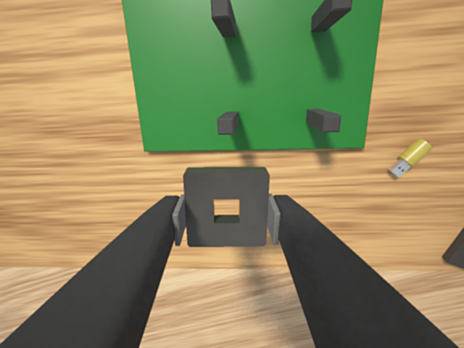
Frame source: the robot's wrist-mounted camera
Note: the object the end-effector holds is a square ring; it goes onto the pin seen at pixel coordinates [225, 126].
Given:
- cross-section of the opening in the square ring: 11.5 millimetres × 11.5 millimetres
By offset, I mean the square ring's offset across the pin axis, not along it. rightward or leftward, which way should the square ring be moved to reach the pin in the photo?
leftward
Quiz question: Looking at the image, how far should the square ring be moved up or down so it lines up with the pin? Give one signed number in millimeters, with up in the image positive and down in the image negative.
+30.3 mm
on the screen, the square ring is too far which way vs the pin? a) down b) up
a
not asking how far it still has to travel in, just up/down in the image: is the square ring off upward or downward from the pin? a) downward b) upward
a
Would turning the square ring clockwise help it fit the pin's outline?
No.
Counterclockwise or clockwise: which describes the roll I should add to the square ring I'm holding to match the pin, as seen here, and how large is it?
Counterclockwise, 2°.
